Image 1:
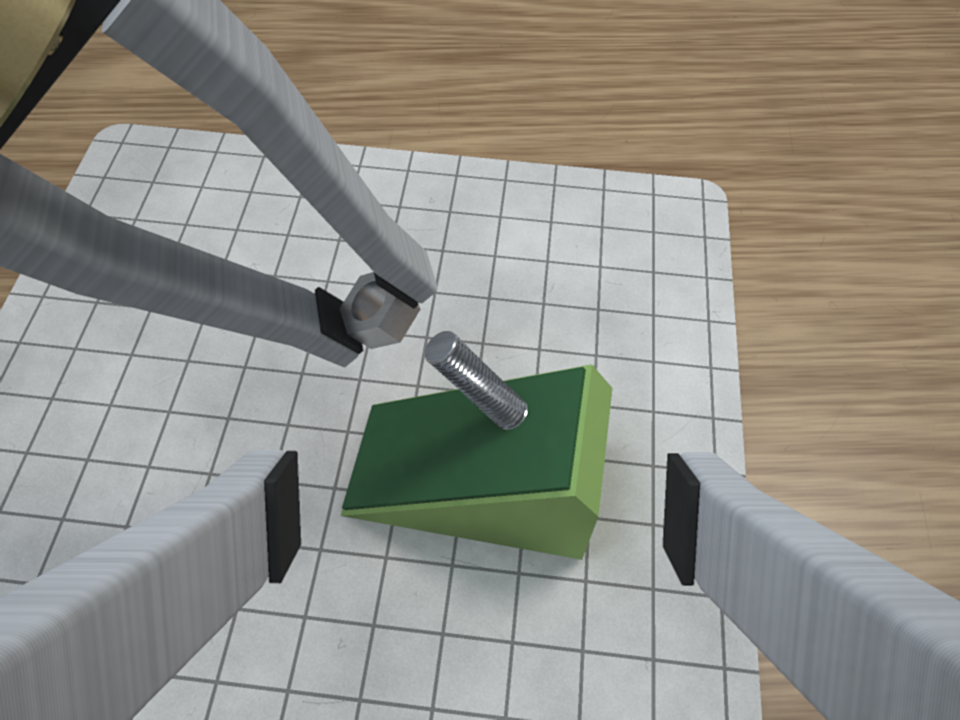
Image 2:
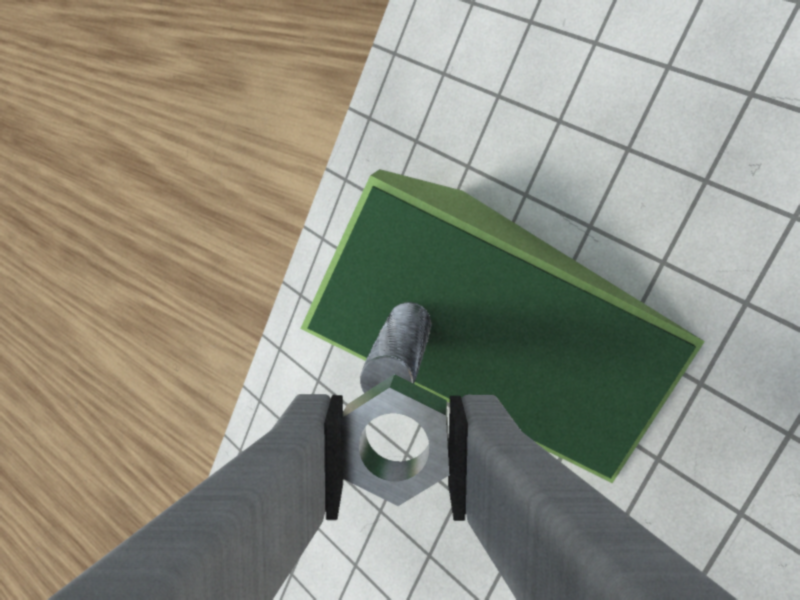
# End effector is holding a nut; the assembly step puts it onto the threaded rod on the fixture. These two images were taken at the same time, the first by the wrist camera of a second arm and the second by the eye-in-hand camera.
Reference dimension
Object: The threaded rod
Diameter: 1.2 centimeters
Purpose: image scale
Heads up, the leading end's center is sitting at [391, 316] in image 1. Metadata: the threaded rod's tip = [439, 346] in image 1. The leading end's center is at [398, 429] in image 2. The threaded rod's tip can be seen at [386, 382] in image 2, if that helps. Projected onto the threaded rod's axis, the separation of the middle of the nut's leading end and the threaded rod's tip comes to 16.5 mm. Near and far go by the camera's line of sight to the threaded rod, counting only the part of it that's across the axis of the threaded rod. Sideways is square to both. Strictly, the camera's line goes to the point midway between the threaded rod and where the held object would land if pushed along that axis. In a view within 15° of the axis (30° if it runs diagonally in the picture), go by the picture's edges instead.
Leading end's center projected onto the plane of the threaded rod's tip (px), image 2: [408, 396]

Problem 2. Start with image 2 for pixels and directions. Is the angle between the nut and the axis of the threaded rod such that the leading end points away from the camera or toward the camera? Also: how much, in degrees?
Away, 8°

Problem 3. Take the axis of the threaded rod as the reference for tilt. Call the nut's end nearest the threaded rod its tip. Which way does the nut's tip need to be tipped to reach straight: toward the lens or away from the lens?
Toward the lens, by 8°.
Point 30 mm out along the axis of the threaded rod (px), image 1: [376, 287]
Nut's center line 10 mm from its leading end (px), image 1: [368, 300]
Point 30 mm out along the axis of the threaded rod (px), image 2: [360, 445]
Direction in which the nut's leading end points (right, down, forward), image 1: [0.55, 0.42, 0.72]

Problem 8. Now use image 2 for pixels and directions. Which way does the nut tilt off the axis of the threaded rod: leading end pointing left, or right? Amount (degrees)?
Left, 1°

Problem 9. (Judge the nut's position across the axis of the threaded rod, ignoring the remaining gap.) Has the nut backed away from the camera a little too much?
Yes

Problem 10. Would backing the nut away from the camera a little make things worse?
Yes
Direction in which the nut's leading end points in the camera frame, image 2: [0.08, -0.15, 0.99]
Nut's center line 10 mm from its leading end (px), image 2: [394, 447]
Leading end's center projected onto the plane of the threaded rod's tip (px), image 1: [425, 347]

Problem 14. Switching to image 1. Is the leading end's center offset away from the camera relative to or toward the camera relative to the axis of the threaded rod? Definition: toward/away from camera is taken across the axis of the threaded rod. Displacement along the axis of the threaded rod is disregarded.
Away

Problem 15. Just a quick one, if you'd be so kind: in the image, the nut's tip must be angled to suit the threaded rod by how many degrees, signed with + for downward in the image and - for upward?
+6°

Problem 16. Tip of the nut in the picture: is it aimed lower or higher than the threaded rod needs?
higher
